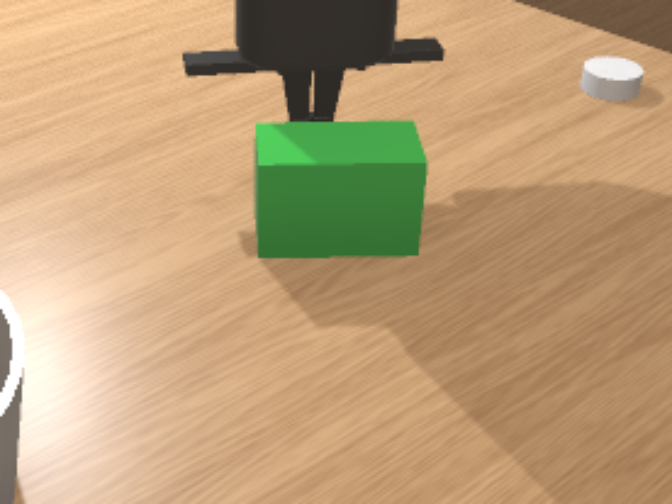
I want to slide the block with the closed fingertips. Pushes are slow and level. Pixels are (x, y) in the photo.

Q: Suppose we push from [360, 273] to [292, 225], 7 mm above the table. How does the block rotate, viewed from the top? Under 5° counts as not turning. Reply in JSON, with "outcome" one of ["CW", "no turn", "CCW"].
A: {"outcome": "CW"}
